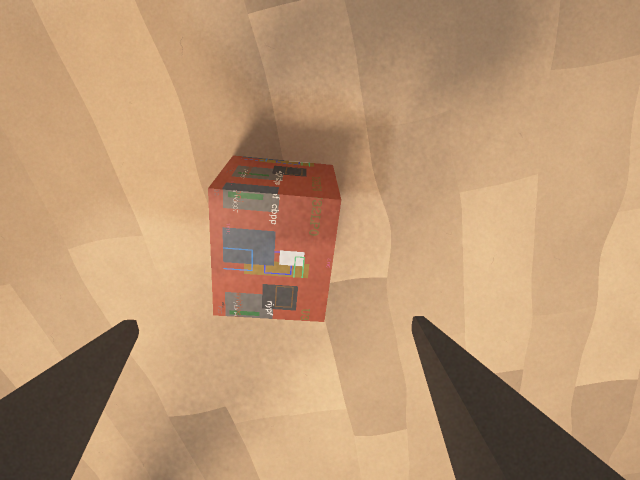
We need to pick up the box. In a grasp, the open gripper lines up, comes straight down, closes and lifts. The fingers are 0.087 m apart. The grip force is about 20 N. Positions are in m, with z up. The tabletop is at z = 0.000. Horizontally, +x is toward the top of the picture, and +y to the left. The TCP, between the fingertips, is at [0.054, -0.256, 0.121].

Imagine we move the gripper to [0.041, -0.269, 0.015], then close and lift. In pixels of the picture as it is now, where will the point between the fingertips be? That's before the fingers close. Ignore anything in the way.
[312, 222]

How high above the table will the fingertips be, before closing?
0.015 m

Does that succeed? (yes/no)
no
